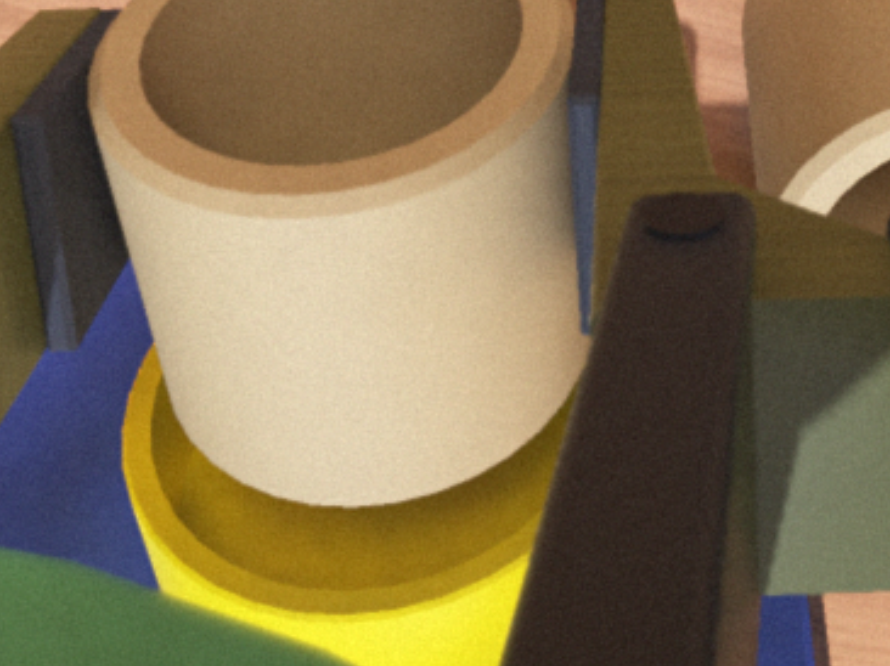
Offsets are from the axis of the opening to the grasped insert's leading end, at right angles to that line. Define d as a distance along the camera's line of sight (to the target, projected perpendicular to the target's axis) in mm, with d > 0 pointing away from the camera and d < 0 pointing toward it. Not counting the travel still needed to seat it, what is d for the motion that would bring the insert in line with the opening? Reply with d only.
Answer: -2.2

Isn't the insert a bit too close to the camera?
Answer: No

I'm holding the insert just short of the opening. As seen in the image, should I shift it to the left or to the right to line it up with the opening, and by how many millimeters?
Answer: To the left, 1.2 mm

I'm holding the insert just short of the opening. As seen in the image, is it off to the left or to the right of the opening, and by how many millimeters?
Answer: To the right, 1.2 mm
